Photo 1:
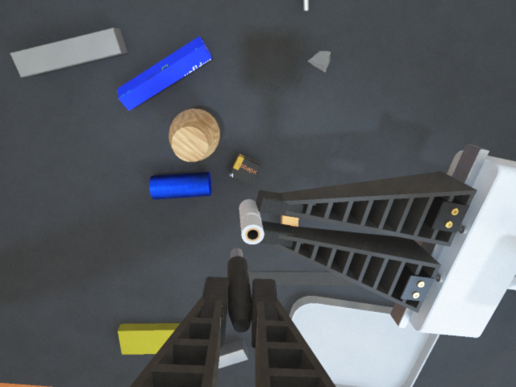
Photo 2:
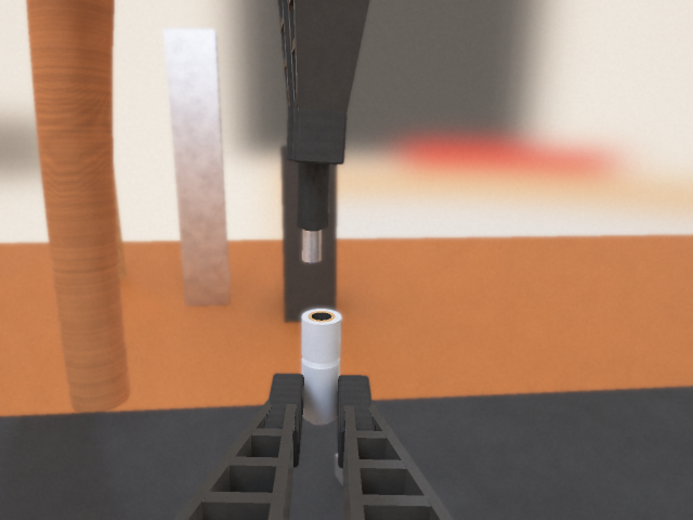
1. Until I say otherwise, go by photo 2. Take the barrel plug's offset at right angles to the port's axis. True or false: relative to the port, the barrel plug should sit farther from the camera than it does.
False
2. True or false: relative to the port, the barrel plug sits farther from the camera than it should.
True
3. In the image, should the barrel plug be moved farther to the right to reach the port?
Yes
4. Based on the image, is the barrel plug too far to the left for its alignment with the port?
Yes
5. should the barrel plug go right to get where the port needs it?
yes
